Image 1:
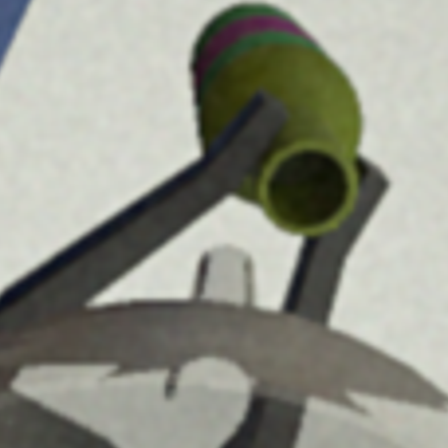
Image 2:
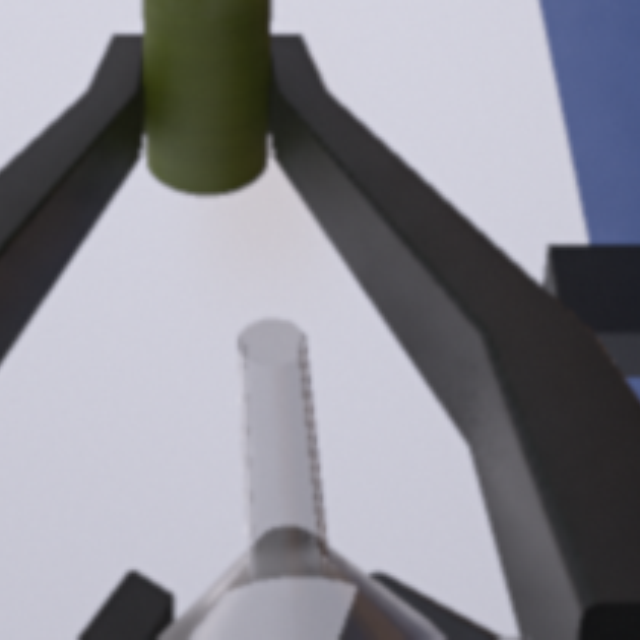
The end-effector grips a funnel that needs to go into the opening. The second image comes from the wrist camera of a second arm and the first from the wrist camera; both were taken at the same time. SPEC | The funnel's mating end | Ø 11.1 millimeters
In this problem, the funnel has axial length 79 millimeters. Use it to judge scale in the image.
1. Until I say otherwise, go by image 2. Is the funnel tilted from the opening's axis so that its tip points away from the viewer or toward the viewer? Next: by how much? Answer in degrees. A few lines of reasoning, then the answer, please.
Tip at (271, 341)
30 mm back along its center line: (286, 532)
If it were straight, that would be at (267, 518)
The difference has a component of 14.3 px toward the viewer
At about 6.74 px/mm, that's 14.3 / 6.74 = 2.1 mm
Its tail end leans asin(2.1 / 30) = 4° that way, so its tip points away from the viewer
Answer: away, 4°

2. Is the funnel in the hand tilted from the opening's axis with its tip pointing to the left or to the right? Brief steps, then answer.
Tip at (271, 341)
30 mm back along its center line: (286, 532)
If it were straight, that would be at (267, 518)
The difference has a component of 18.2 px to the right
At about 7.4 px/mm, that's 18.2 / 7.4 = 2.5 mm
Its tail end leans asin(2.5 / 30) = 5° that way, so its tip points to the left
Answer: left

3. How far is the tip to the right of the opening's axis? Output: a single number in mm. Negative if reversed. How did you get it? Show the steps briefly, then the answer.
Tip at (271, 341), opening at (207, 160)
Gap along the axis ≈ 17.6 mm
Pushed straight in, it lands at (274, 225)
Its miss has a component of 67.9 px to the right
Scale that way ≈ 7.81 px/mm
Offset = 67.9 / 7.81 = 8.7 mm
Answer: 8.7

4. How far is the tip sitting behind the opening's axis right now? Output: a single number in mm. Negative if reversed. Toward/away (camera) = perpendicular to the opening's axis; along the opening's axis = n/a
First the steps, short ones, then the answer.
Image 2: tip at (271, 341), opening at (207, 160)
Image 1: tip at (226, 272), opening at (308, 189)
Let g be the gap along the axis, d the offset away from image 2's camera, and s the offset to the right in image 2
s ≈ 8.7 mm
In image 2 it looks 22.2 mm out along the axis: 0.83 g - 0.56 d + 0.02 s = 22.2
In image 1 it looks -15.9 mm across the axis (right is positive): 0.84 d - 0.54 s = -15.9
Solving: g = 17.5 mm, d = -13.3 mm
Answer: -13.3
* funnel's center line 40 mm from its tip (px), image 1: (209, 418)
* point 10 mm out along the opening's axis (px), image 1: (317, 209)
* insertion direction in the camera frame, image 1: [-0.02, -0.43, 0.90]
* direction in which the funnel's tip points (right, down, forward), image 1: [0.09, -0.44, 0.89]
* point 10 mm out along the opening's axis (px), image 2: (207, 223)
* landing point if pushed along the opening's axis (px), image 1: (219, 231)
